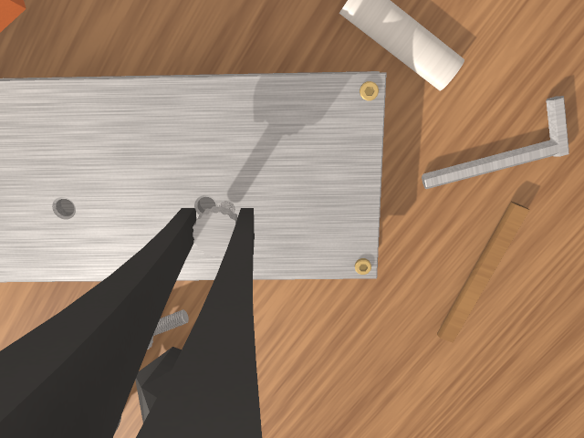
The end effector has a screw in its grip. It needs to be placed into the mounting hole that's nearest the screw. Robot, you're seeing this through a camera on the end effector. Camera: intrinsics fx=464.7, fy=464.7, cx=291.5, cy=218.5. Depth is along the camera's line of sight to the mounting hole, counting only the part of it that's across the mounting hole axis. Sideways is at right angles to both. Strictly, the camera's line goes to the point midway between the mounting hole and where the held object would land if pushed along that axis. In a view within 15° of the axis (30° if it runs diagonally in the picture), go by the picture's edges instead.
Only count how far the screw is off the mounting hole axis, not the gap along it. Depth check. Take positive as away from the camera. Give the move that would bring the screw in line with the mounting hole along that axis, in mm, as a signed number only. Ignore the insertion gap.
+4
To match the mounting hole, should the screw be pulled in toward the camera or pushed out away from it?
Pushed out
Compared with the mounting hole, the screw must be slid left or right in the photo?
Left
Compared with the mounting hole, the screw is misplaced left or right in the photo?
Right
